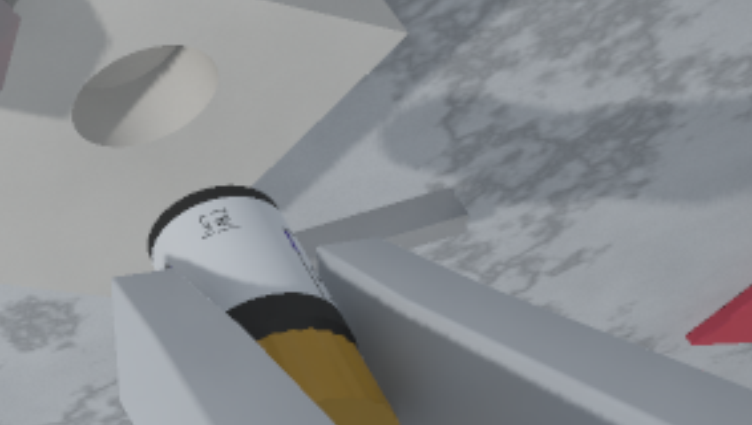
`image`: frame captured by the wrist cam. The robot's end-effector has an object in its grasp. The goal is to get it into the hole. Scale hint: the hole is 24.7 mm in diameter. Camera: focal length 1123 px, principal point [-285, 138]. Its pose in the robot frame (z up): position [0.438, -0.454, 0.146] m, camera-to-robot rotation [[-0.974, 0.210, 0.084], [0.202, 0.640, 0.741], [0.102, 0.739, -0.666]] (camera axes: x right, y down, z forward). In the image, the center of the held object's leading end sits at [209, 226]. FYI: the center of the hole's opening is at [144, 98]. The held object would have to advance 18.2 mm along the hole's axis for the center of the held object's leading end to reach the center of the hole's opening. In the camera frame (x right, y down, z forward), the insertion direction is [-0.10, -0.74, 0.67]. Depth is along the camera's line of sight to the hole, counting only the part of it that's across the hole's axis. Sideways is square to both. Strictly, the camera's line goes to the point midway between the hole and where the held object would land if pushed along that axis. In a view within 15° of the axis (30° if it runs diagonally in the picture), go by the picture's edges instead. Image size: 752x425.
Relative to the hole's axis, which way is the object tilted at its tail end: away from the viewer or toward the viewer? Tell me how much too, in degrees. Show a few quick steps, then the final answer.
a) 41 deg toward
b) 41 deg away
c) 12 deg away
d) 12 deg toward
Leading end at [209, 226]
20 mm back along its center line: [253, 313]
If it were straight, that would be at [259, 327]
The difference has a component of 12.2 px toward the viewer
At about 3.02 px/mm, that's 12.2 / 3.02 = 4.0 mm
Its tail end leans asin(4.0 / 20) = 12° that way, so its leading end points away from the viewer
So: d

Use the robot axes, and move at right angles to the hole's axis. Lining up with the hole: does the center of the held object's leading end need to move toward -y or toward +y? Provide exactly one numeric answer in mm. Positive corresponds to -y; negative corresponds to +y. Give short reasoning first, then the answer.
Move to the right ≈ -0.2 mm, along [-0.94, -0.35, 0.00]
Move away from the viewer ≈ -15.5 mm, along [-0.35, 0.94, 0.00]
y: -0.2 × -0.35 + -15.5 × 0.94 = -14.5 mm
So: 14.5

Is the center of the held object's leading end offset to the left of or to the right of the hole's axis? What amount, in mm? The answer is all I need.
Right, 0.2 mm

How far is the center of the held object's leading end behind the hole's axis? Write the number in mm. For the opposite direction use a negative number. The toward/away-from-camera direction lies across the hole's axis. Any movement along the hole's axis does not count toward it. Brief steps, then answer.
Leading end at [209, 226], hole at [144, 98]
Gap along the axis ≈ 18.2 mm
Pushed straight in, it lands at [169, 145]
Its miss has a component of 53.2 px away from the viewer
Scale that way ≈ 3.44 px/mm
Offset = 53.2 / 3.44 = 15.5 mm
So: 15.5

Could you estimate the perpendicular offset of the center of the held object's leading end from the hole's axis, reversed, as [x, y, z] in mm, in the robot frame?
[5.6, -14.4, 0.0]

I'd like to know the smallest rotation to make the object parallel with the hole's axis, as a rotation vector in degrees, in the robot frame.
[-11, -4, 0]

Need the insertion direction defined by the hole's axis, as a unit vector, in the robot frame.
[0.00, 0.00, -1.00]
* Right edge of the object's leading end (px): [261, 205]
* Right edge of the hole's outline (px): [216, 66]
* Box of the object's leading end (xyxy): [156, 186, 263, 263]
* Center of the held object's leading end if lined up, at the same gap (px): [185, 180]
